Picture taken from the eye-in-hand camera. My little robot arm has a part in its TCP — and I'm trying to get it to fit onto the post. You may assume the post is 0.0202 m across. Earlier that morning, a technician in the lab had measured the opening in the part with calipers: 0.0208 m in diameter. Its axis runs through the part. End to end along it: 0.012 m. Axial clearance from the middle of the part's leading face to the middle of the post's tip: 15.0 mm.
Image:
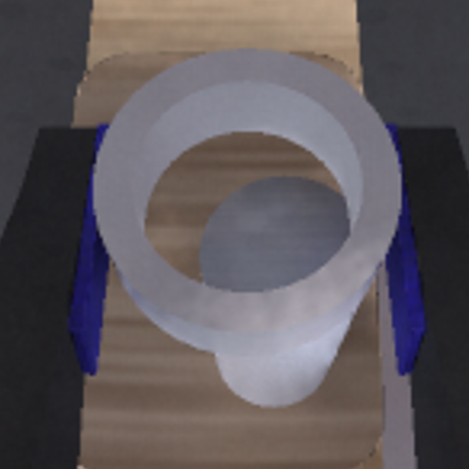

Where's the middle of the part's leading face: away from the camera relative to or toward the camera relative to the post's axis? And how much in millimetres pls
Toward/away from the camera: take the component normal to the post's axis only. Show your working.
Leading end at [247, 223], post at [286, 254]
Gap along the axis ≈ 15.0 mm
Pushed straight on, it lands at [247, 264]
Its miss has a component of 11.6 px toward the camera
Scale that way ≈ 8.07 px/mm
Offset = 11.6 / 8.07 = 1.4 mm
So: toward, 1.4 mm

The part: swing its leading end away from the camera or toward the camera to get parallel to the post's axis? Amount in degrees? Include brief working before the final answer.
If it were straight, the part would be seen about 19° from end-on
It's seen about 19° from end-on
Its back end leans 19 - 19 = 0°
So: 0°

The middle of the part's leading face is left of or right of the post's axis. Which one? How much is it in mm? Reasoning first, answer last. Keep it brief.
Leading end at [247, 223], post at [286, 254]
Gap along the axis ≈ 15.0 mm
Pushed straight on, it lands at [247, 264]
Its miss has a component of 38.3 px left
Scale that way ≈ 8.62 px/mm
Offset = 38.3 / 8.62 = 4.4 mm
So: left, 4.4 mm
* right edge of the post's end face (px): [372, 258]
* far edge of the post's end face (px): [290, 176]
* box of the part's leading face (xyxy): [110, 102, 384, 355]
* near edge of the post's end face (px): [281, 337]
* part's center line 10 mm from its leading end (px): [247, 188]
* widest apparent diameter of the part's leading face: 275 px
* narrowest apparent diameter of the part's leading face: 254 px
